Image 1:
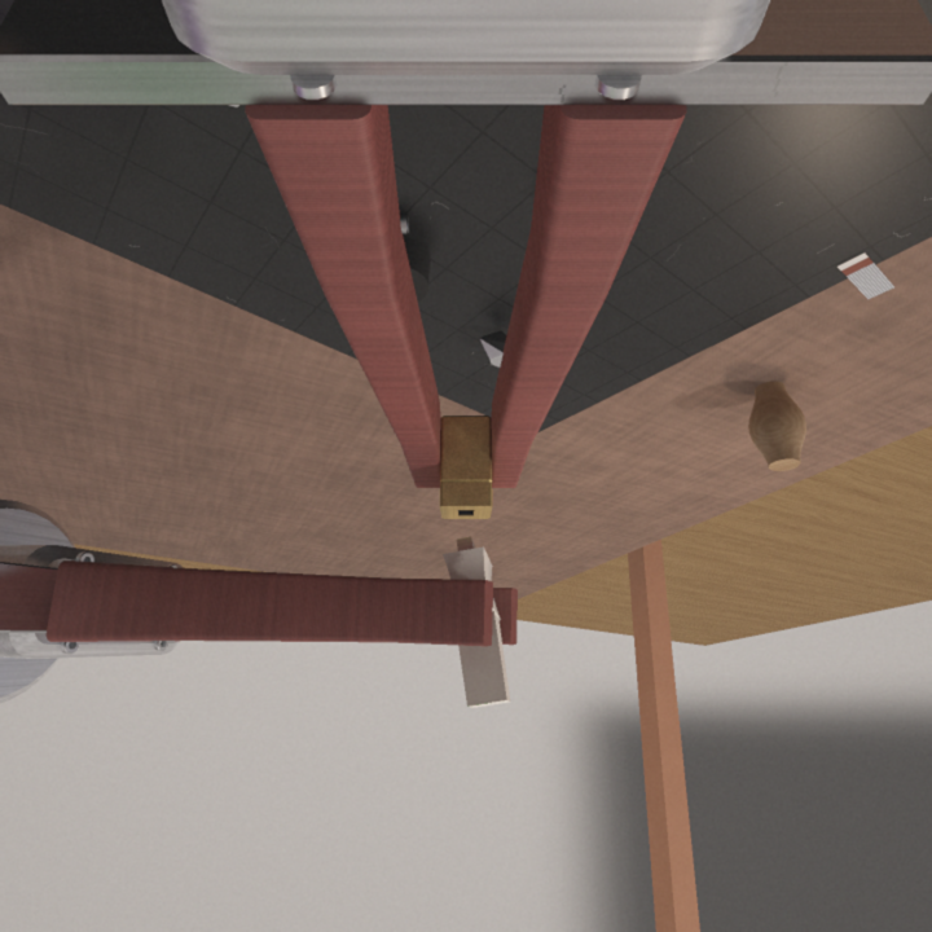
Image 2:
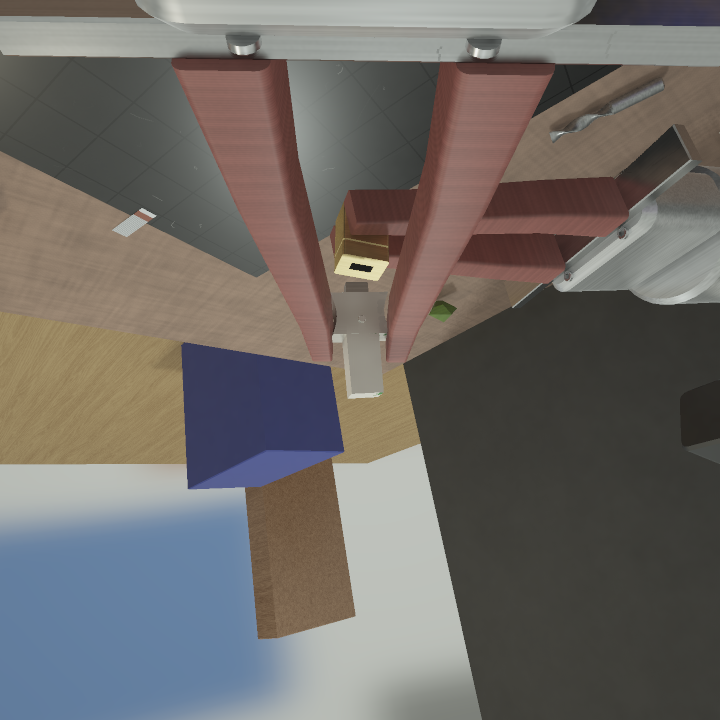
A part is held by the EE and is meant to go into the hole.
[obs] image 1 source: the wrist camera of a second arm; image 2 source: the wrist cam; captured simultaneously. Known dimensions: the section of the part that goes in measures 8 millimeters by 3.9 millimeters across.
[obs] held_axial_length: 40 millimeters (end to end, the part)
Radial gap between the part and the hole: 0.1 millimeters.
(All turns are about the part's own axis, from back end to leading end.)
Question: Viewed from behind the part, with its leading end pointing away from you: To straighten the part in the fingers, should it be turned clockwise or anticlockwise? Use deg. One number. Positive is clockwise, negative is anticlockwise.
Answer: -10.0
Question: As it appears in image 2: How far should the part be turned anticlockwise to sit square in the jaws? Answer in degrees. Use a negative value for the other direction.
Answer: 10.0
